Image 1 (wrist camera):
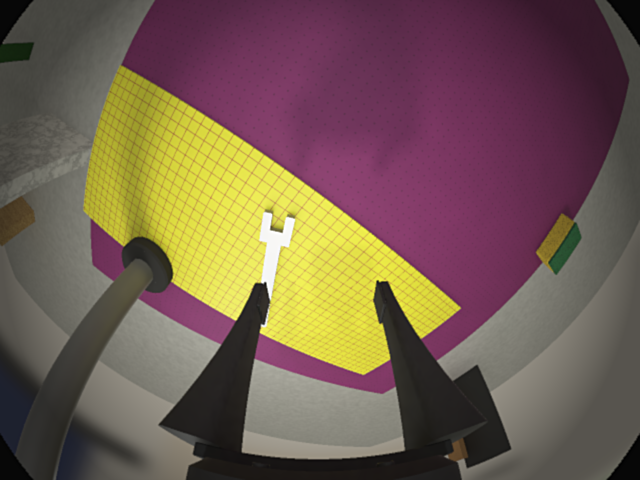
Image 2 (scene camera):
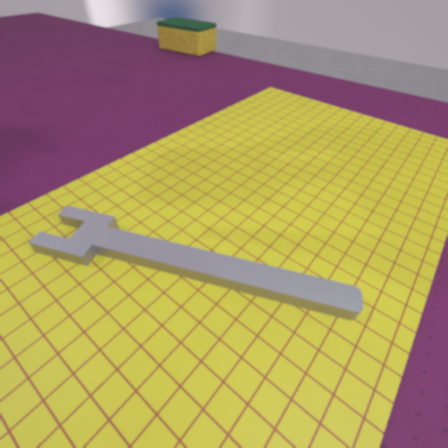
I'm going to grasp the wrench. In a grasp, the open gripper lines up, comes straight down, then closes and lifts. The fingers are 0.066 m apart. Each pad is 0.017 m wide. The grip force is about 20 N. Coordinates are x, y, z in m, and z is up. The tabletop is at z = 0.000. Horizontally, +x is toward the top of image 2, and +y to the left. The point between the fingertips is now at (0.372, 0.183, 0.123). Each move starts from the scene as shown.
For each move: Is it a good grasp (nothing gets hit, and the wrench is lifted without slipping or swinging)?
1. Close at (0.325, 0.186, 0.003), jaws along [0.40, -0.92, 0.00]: No.
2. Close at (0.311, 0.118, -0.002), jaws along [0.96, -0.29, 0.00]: No.
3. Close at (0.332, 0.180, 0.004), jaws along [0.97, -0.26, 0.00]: Yes.
